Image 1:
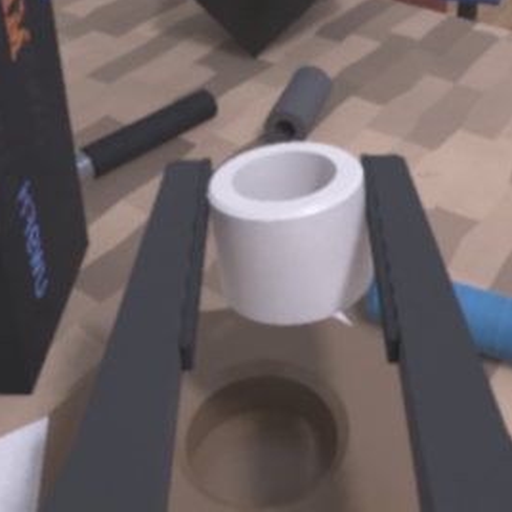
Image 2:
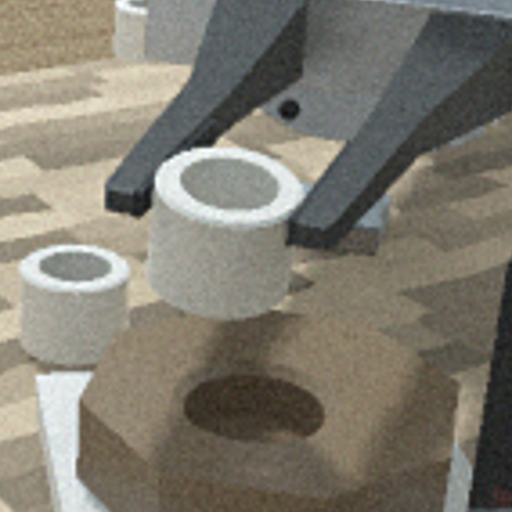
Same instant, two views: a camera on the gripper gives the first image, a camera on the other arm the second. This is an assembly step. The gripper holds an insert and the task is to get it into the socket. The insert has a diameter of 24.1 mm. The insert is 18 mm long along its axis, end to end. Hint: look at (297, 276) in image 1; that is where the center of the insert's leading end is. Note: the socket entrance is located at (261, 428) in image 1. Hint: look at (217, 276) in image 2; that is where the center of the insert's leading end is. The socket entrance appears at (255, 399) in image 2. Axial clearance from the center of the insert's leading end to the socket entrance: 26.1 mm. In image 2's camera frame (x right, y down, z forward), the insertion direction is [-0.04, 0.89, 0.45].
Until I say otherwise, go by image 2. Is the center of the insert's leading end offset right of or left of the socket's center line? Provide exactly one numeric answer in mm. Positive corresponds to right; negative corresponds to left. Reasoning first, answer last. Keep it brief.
Lower end at (217, 276), socket at (255, 399)
Gap along the axis ≈ 26.1 mm
Pushed straight in, it lands at (207, 410)
Its miss has a component of 46.3 px left
Scale that way ≈ 5.66 px/mm
Offset = 46.3 / 5.66 = 8.2 mm
=> -8.2

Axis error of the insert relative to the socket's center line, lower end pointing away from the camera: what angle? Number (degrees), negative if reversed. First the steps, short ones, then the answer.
If it were straight, the insert would be seen about 65° from end-on
It's seen about 55° from end-on
Its top leans 65 - 55 = 10° toward the camera, so its lower end points away from the camera
=> 10

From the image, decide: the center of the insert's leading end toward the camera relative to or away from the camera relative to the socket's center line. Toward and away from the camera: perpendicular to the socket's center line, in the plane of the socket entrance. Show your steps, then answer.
Image 2: lower end at (217, 276), socket at (255, 399)
Image 1: lower end at (297, 276), socket at (261, 428)
Let g be the gap along the axis, d the offset away from image 2's camera, and s the offset to the right in image 2
s ≈ -8.2 mm
In image 2 it looks 20.1 mm out along the axis: 0.87 g + 0.49 d + 0.01 s = 20.1
In image 1 it looks 21.7 mm out along the axis: 0.63 g - 0.76 d - 0.17 s = 21.7
Solving: g = 26.1 mm, d = -5.1 mm
=> Toward

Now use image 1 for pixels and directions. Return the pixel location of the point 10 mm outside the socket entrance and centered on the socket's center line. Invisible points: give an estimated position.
(259, 385)

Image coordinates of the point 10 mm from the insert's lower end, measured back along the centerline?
(290, 222)

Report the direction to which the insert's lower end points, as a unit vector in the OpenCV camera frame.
[0.11, 0.94, 0.32]

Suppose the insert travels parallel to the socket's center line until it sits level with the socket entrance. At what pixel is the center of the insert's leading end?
(299, 391)
